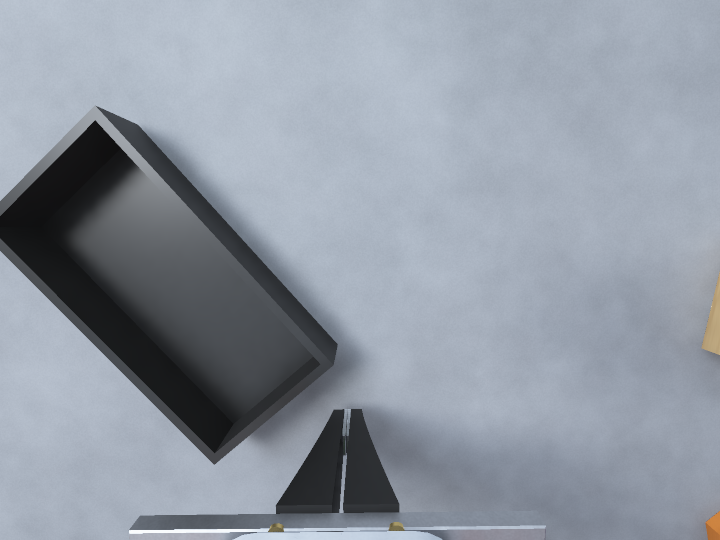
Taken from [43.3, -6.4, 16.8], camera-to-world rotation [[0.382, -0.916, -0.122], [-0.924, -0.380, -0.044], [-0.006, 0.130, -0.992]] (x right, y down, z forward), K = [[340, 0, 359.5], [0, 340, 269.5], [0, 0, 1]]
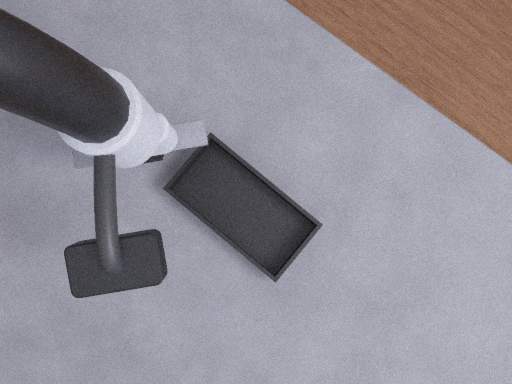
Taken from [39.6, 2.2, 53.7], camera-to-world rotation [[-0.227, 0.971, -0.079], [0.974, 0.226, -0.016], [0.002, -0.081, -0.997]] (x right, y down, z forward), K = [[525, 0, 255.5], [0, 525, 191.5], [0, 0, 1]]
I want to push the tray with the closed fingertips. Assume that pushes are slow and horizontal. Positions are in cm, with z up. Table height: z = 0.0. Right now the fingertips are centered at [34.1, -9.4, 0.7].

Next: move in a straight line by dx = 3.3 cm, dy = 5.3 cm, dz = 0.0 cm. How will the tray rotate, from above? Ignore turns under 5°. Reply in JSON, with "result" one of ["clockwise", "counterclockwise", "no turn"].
{"result": "counterclockwise"}

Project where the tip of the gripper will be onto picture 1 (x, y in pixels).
[272, 319]

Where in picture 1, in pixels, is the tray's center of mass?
[180, 289]

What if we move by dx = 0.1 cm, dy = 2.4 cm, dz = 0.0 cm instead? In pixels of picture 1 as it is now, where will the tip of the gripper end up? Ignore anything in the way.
[303, 398]

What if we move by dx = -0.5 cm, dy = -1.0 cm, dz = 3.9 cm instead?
[361, 494]
